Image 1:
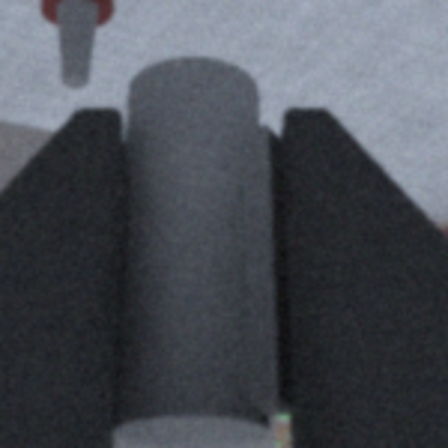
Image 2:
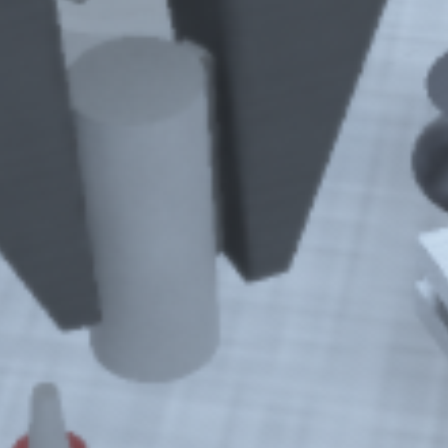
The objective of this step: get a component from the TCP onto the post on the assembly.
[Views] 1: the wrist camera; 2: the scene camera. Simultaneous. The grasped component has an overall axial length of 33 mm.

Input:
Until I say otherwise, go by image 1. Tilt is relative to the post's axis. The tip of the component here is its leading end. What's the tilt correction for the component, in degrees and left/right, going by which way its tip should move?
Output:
2° left

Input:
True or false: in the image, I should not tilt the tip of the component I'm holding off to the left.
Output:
False

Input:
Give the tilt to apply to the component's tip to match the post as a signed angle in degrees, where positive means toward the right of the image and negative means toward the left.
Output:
-2°

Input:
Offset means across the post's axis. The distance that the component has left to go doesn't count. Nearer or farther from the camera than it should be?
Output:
nearer

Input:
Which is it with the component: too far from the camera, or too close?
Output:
Too close to the camera, 2.1 mm.

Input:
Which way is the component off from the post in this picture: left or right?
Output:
right

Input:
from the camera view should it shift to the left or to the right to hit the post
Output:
to the left
